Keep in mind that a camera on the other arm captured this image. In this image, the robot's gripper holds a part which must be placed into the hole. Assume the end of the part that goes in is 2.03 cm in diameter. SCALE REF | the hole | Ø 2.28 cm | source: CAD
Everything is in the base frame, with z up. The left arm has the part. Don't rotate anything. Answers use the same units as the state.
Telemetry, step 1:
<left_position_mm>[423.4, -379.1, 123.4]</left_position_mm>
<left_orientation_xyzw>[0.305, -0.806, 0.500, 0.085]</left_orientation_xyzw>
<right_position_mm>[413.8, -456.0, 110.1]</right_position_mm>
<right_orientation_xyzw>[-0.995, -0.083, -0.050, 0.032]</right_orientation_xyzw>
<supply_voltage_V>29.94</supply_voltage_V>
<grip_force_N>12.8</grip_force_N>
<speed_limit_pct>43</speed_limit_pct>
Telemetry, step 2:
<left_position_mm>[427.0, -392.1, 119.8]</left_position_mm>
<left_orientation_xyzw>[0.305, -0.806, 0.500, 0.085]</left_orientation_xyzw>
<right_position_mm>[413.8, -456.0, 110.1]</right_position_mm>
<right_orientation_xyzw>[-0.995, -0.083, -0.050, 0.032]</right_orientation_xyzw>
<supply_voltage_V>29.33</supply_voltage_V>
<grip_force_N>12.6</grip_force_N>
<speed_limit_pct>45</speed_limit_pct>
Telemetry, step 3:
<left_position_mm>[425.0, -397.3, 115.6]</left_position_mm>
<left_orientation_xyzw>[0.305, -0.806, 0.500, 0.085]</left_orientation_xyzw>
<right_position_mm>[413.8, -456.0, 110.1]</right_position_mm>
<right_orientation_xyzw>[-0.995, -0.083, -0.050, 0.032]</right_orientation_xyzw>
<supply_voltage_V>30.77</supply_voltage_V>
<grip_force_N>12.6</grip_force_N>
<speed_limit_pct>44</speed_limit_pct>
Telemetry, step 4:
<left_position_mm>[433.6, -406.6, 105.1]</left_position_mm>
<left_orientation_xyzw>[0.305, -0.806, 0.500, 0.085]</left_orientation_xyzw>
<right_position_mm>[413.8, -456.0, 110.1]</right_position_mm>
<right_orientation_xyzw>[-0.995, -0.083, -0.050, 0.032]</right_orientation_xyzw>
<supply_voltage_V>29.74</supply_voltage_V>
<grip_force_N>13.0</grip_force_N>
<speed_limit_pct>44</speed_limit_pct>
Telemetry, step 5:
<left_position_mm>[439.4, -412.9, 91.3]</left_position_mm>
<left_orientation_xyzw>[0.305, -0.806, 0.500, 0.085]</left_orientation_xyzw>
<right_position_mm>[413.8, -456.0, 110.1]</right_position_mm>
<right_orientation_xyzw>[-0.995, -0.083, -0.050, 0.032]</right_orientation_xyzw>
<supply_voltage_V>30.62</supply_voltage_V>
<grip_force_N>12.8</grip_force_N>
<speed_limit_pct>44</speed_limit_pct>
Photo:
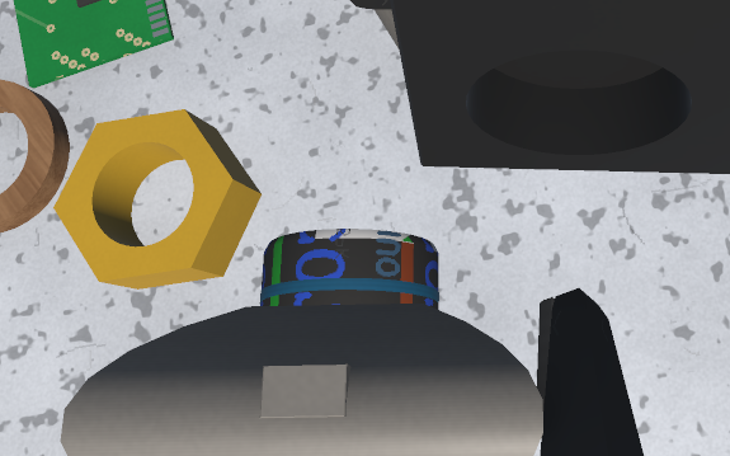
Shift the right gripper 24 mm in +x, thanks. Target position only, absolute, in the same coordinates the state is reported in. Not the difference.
[437.8, -456.0, 110.1]
